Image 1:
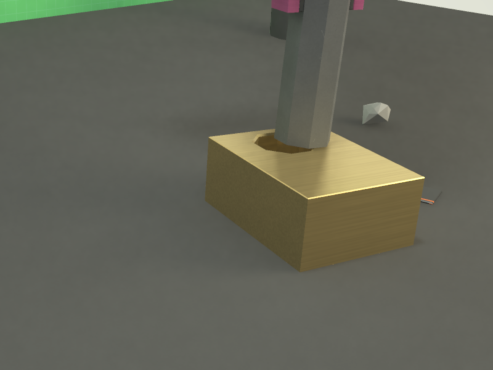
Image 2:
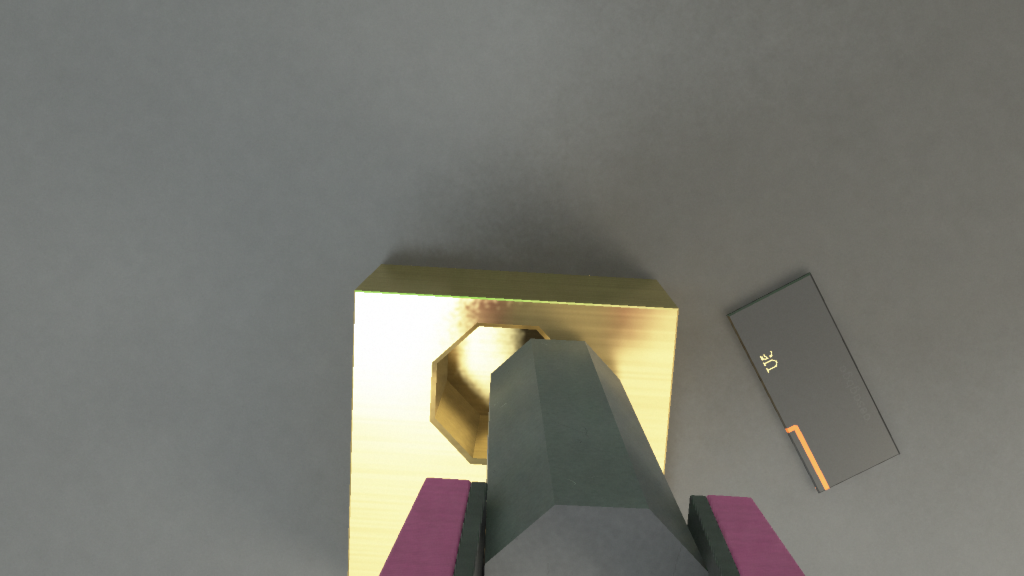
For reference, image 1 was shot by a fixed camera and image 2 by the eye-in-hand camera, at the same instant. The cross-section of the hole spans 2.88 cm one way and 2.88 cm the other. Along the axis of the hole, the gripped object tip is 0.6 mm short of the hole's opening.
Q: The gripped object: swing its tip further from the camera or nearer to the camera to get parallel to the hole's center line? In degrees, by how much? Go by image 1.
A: 1° further
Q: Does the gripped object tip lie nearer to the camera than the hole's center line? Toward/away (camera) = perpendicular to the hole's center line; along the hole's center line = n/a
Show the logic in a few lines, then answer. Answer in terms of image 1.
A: Image 1: tip at (302, 139), hole at (284, 142)
Image 2: tip at (553, 402), hole at (504, 396)
Let g be the gap along the axis, d the offset away from image 1's camera, and s the offset to the right in image 1
s ≈ 8.7 mm
In image 1 it looks 2.4 mm out along the axis: 0.95 g + 0.32 d = 2.4
In image 2 it looks 0.3 mm out along the axis: 0.3 g - 0.79 d + 0.54 s = 0.3
Solving: g = 0.6 mm, d = 5.8 mm
=> No
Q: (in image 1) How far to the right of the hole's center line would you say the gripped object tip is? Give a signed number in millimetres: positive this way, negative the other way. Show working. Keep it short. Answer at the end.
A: Tip at (302, 139), hole at (284, 142)
Gap along the axis ≈ 0.6 mm
Pushed straight in, it lands at (301, 140)
Its miss has a component of 17.3 px to the right
Scale that way ≈ 1.99 px/mm
Offset = 17.3 / 1.99 = 8.7 mm
=> 8.7
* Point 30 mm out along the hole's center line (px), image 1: (289, 84)
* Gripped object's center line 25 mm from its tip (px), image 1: (308, 91)
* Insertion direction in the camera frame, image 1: [-0.07, 0.93, 0.37]
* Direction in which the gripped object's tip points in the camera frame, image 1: [-0.10, 0.93, 0.35]
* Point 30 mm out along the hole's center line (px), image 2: (499, 446)
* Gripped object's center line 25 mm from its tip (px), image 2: (561, 444)
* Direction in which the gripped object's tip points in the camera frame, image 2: [-0.02, -0.18, 0.98]
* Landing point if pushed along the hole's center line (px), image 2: (553, 401)
